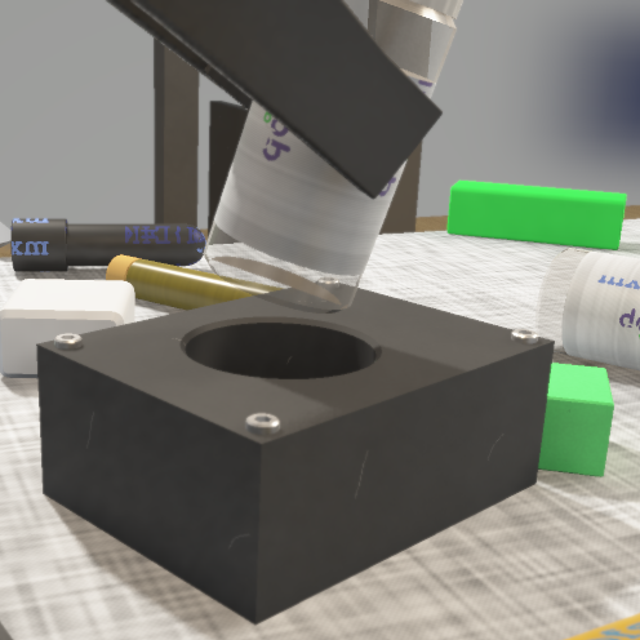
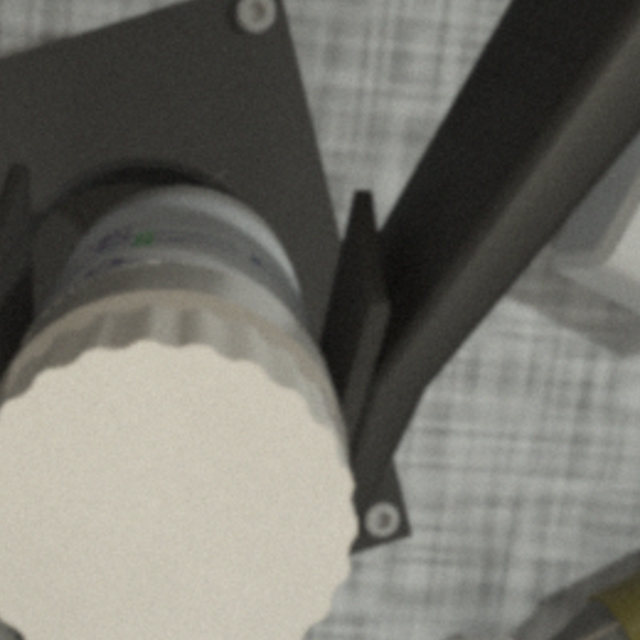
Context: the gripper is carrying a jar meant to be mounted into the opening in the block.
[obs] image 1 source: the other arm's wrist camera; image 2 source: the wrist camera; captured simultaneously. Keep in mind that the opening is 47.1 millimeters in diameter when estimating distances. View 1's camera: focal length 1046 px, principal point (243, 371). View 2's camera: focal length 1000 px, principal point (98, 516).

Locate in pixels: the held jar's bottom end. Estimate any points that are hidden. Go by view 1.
(275, 283)
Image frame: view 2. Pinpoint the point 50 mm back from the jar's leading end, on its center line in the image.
(167, 408)
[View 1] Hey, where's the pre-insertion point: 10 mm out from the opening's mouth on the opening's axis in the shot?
(282, 306)
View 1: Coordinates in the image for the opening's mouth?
(280, 345)
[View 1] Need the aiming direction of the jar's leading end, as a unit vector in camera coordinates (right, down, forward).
[-0.31, 0.89, 0.34]
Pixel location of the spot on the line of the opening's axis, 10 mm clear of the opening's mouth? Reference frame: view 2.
(147, 301)
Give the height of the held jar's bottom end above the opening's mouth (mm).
14.4 mm
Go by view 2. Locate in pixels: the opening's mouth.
(141, 301)
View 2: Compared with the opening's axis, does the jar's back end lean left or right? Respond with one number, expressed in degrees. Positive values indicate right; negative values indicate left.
-8
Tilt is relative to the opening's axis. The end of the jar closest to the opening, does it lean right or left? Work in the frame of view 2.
It leans right.
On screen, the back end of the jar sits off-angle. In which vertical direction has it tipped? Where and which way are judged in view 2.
Down
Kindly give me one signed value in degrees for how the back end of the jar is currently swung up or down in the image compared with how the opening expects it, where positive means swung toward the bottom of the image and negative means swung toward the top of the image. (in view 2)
+14°
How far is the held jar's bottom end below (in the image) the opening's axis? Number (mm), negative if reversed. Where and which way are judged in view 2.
0.5
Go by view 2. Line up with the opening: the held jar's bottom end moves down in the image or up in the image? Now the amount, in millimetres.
up, 0.5 mm
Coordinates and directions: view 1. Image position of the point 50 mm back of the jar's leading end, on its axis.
(345, 84)
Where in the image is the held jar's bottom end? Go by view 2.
(177, 304)
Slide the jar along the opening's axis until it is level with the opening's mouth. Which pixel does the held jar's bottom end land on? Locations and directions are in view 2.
(167, 304)
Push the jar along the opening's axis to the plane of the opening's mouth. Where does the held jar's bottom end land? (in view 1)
(273, 339)
